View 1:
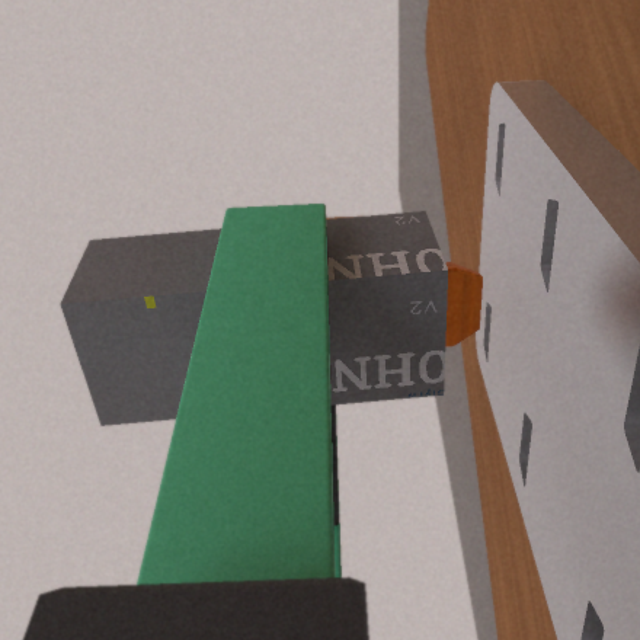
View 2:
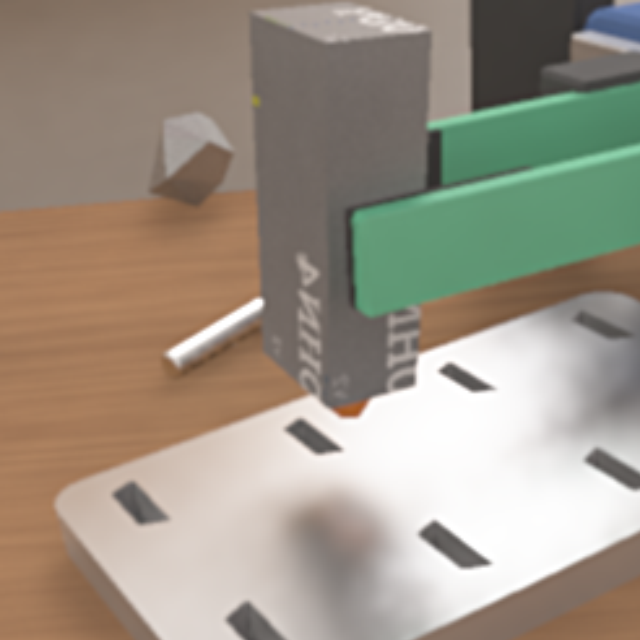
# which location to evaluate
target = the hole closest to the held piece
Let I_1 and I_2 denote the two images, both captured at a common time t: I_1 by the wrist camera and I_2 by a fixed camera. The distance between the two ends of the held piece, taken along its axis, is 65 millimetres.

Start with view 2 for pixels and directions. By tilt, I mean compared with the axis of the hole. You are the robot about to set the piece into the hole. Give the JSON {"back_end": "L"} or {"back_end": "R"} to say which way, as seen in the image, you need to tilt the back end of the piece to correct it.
{"back_end": "L"}
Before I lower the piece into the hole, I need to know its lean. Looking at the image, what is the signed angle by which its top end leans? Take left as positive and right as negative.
-5°
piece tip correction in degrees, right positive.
5
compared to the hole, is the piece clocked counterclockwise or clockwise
clockwise
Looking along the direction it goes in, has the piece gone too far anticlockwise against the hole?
No
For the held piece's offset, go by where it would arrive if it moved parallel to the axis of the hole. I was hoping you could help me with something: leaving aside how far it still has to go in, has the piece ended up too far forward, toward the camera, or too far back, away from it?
forward
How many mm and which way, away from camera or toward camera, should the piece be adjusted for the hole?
8.6 mm away from the camera.
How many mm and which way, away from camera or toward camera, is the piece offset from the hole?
8.6 mm toward the camera.
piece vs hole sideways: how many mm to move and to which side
5.5 mm, left
